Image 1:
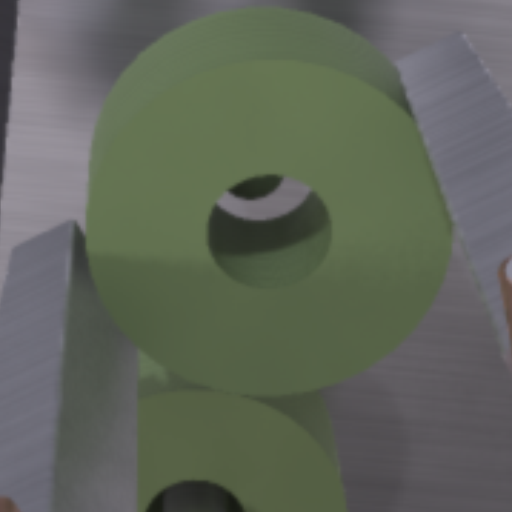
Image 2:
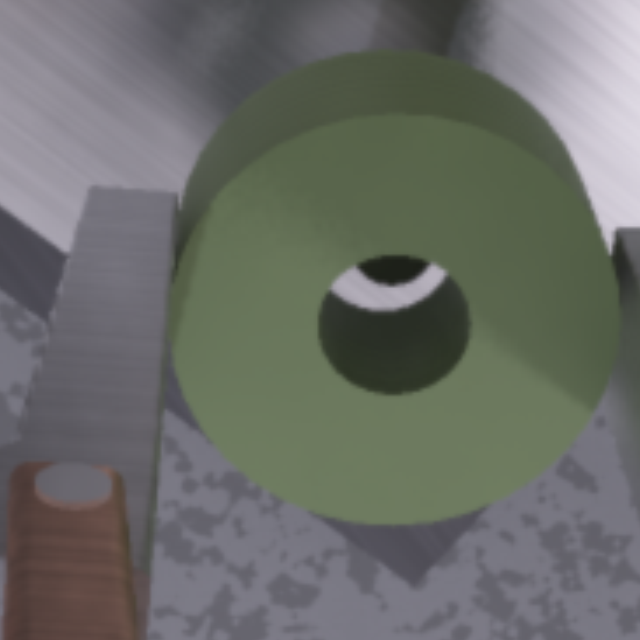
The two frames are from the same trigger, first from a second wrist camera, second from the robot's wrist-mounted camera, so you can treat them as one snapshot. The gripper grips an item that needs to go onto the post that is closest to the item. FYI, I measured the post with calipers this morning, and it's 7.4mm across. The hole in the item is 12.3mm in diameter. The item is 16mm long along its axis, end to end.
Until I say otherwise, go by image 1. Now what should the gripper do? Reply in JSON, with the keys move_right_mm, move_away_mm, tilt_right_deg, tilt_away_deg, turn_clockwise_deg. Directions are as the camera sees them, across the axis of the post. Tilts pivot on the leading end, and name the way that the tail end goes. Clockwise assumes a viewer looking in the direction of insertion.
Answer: {"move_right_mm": -0.9, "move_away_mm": 0.1, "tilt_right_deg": 0, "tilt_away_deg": 0, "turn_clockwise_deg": 0}
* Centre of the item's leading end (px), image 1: (259, 167)
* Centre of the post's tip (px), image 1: (250, 168)
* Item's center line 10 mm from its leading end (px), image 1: (265, 207)
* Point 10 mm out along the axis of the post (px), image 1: (256, 208)
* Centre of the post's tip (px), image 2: (392, 247)
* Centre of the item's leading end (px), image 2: (383, 245)
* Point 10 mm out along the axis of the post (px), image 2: (400, 296)
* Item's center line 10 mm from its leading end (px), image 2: (390, 294)
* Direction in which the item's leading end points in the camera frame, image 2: [0.01, -0.29, 0.96]
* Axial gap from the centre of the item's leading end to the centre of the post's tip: 0.2 mm
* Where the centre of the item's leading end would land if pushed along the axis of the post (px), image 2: (383, 244)
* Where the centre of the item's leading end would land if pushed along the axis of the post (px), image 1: (259, 166)

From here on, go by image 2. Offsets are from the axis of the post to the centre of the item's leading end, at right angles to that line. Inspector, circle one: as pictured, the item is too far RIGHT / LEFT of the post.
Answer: Left

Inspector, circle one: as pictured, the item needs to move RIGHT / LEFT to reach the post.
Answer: Right
